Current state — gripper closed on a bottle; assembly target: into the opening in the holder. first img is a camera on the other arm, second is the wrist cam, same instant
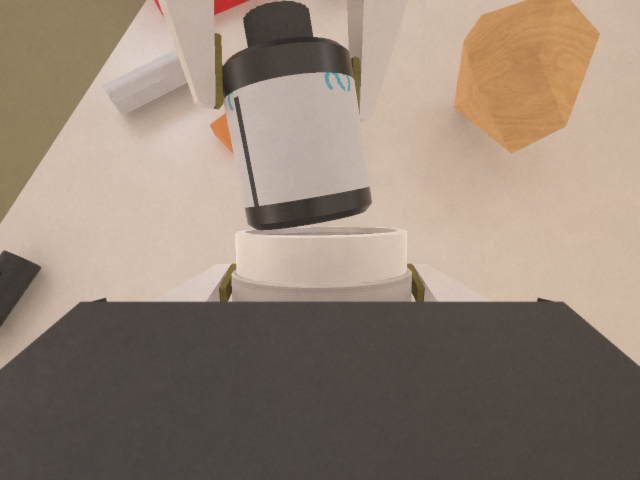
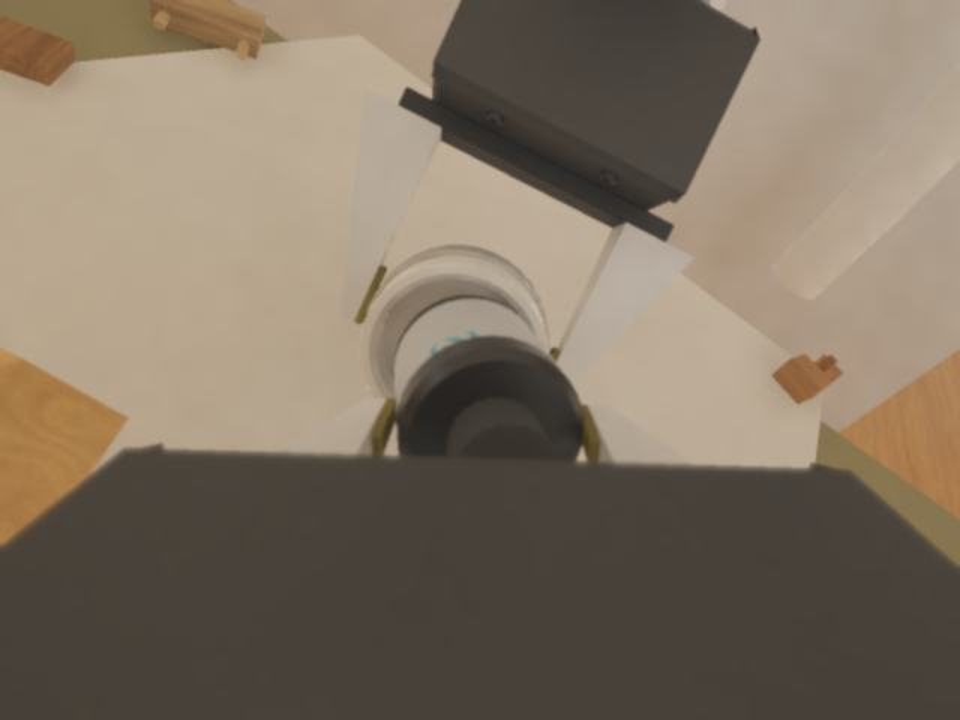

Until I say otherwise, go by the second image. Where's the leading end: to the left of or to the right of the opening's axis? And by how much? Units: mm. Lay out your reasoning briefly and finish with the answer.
Leading end at [465, 361], opening at [453, 357]
Gap along the axis ≈ 3.6 mm
Pushed straight in, it lands at [466, 357]
Its miss has a component of 12.4 px right
Scale that way ≈ 3.61 px/mm
Offset = 12.4 / 3.61 = 3.4 mm
So: 3.4 mm right
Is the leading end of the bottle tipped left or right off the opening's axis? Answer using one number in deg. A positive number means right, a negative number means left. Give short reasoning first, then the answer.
Leading end at [465, 361]
50 mm back along its center line: [497, 449]
If it were straight, that would be at [453, 448]
The difference has a component of 43.1 px right
At about 5.17 px/mm, that's 43.1 / 5.17 = 8.3 mm
Its back end leans asin(8.3 / 50) = 10° that way, so its leading end points left
So: -10
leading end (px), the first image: [311, 219]
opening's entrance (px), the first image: [321, 230]
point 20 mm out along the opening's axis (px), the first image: [320, 165]
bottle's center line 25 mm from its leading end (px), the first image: [296, 136]
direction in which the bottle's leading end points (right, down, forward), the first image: [0.17, 0.98, 0.14]
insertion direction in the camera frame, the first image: [0.01, 1.00, 0.08]
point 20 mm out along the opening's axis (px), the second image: [448, 384]
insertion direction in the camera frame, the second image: [0.02, -0.33, 0.94]
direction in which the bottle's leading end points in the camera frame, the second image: [-0.15, -0.34, 0.93]
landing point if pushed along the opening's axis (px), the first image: [311, 230]
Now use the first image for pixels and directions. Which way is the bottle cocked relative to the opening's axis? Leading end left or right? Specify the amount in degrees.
9 degrees right
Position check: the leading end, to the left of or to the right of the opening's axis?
left
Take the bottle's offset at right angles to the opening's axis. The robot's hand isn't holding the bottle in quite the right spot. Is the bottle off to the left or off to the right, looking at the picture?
It's off to the left.
